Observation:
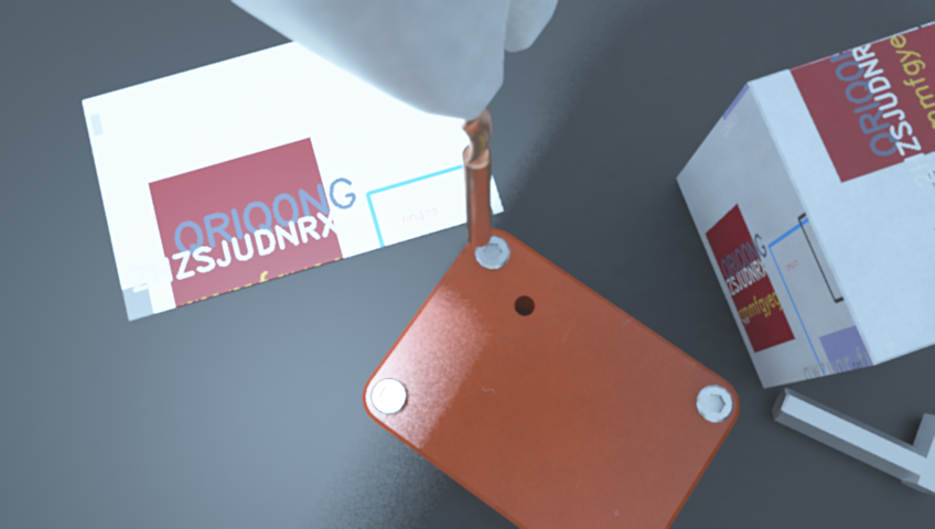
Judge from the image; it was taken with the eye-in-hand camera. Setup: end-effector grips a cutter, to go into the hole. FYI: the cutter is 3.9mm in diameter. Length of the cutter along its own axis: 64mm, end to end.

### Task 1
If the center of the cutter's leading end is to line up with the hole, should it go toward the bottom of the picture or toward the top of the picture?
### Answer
down
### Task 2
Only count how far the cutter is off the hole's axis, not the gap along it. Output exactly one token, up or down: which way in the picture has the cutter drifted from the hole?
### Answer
up
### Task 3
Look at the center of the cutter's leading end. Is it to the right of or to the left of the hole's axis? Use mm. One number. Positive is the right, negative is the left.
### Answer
-9.0
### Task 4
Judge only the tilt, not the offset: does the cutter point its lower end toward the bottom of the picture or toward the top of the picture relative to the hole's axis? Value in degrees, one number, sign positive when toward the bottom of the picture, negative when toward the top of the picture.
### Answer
8
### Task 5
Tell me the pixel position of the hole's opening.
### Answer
(524, 305)
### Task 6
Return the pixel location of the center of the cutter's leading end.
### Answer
(479, 237)
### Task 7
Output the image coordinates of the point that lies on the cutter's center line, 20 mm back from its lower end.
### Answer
(477, 183)
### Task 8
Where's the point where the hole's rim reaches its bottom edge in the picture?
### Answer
(524, 316)
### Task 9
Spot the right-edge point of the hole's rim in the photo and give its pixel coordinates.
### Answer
(535, 305)
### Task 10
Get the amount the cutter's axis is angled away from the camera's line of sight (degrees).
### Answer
22
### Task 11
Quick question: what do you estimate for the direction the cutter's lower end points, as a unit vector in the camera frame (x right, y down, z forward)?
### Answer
[0.02, 0.35, 0.94]
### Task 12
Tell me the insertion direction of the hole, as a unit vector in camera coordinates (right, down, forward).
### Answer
[0.01, 0.23, 0.97]
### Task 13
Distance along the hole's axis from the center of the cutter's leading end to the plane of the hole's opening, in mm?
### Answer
Can't tell exactly when looking along the axis: roughly 21 to 38 mm. A side view would settle it.
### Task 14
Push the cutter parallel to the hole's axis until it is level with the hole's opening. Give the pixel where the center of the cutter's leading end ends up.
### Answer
(478, 276)
